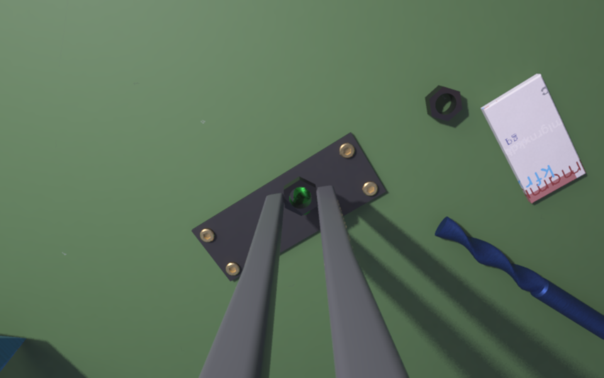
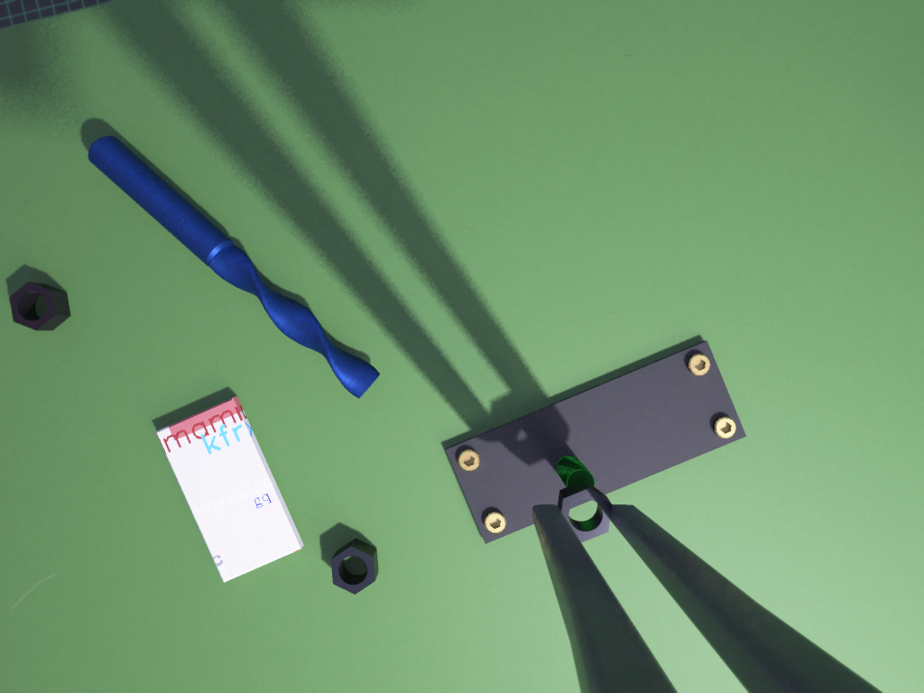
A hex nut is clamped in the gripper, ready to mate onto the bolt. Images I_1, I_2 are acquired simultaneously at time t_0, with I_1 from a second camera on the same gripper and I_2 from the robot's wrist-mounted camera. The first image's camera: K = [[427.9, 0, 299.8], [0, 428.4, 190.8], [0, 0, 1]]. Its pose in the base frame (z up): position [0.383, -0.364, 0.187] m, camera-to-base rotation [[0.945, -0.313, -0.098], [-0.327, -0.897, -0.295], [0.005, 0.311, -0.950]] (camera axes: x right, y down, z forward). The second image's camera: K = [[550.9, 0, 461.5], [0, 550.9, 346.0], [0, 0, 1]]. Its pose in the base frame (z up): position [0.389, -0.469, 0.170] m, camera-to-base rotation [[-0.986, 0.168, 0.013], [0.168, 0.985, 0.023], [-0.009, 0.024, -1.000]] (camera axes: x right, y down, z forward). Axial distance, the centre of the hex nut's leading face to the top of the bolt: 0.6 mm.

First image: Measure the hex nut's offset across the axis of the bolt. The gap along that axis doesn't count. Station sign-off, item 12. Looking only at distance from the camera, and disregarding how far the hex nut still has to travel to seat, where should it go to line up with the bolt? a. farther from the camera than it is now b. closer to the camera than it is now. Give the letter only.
a

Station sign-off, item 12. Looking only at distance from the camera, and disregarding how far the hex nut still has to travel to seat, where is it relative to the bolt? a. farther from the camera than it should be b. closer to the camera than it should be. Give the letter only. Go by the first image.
b

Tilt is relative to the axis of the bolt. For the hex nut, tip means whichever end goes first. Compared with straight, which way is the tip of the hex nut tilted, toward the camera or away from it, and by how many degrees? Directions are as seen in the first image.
Away from the camera, 4°

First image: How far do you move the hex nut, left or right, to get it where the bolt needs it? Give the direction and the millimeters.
1 mm right

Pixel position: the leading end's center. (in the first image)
(300, 193)

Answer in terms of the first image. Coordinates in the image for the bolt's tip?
(302, 206)

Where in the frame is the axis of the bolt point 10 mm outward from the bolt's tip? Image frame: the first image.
(302, 215)

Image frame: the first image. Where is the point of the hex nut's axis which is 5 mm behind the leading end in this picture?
(300, 196)

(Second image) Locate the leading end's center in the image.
(581, 505)

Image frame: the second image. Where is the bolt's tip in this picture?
(580, 483)

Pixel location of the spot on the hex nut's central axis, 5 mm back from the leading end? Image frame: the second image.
(584, 512)

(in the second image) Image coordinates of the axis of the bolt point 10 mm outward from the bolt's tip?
(588, 493)

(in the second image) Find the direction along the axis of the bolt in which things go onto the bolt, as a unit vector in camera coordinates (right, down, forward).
[0.01, -0.02, 1.00]

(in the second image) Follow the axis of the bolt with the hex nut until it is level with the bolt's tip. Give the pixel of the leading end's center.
(580, 504)

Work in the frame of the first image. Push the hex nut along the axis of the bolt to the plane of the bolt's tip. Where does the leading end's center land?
(300, 193)
